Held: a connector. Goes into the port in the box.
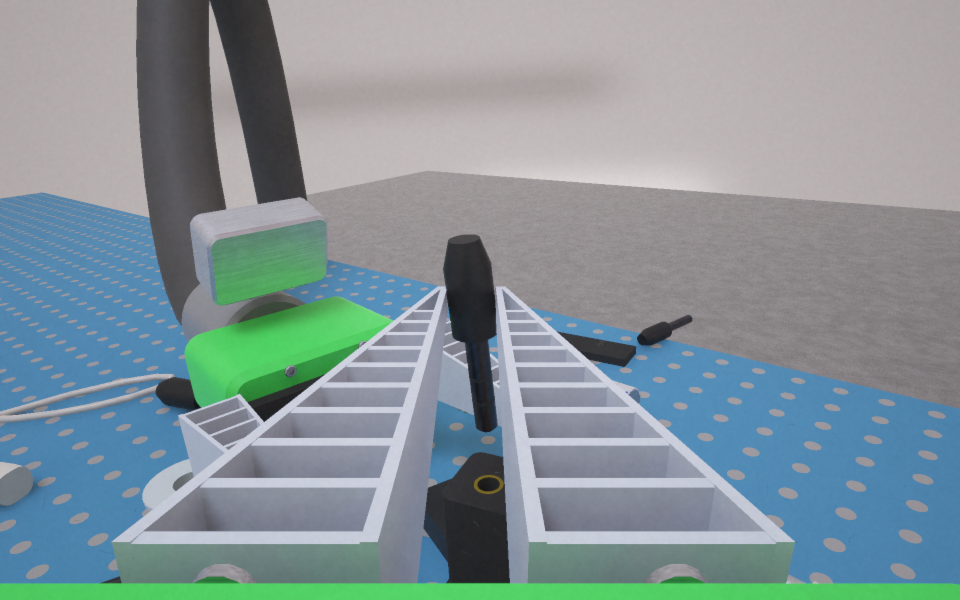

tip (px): (487, 427)
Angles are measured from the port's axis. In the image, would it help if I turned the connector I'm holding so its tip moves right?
No
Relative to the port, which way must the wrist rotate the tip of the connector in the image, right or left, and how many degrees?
Left, 3.5 degrees
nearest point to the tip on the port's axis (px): (485, 430)
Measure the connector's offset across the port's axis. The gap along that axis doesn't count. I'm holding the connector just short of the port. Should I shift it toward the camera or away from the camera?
I should shift it toward the camera.
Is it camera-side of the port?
No.
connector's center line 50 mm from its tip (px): (466, 261)
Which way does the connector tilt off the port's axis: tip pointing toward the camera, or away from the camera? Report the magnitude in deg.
away, 1.8°
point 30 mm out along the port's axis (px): (483, 393)
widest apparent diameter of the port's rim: 23 px
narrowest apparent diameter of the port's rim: 14 px
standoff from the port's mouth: 18.1 mm
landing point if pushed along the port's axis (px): (489, 480)
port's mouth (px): (488, 484)
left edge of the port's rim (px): (477, 484)
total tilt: 3.9°
